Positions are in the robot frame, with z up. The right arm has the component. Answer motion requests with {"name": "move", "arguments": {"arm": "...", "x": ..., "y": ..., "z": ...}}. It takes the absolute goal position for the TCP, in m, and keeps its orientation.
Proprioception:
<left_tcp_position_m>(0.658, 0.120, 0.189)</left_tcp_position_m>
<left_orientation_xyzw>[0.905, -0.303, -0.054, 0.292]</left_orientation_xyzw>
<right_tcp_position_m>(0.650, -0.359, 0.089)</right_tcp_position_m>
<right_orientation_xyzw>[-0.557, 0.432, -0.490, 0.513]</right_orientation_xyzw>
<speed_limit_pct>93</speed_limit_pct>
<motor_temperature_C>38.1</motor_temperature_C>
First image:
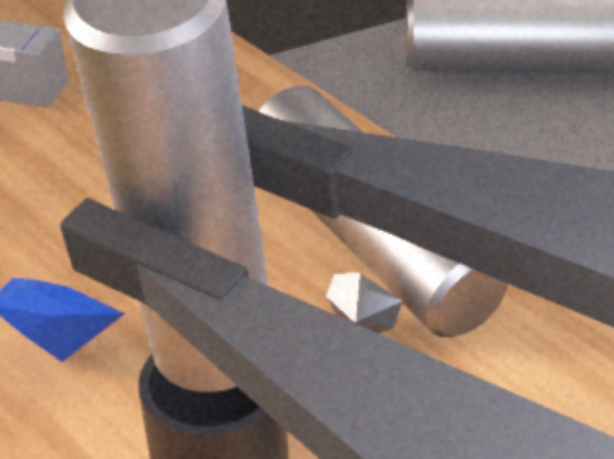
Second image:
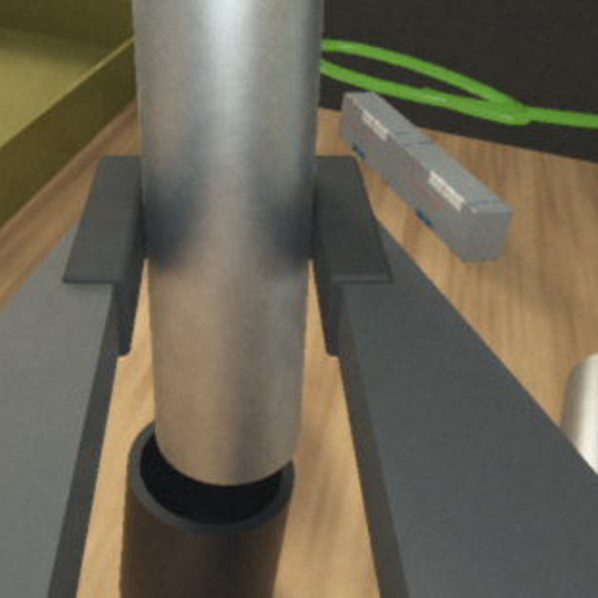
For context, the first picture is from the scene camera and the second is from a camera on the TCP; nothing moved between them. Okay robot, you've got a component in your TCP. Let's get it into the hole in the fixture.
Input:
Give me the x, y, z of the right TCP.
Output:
(0.650, -0.359, 0.089)

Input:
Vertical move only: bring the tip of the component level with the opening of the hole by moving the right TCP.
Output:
{"name": "move", "arguments": {"arm": "right", "x": 0.650, "y": -0.359, "z": 0.081}}

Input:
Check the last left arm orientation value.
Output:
[0.905, -0.303, -0.054, 0.292]
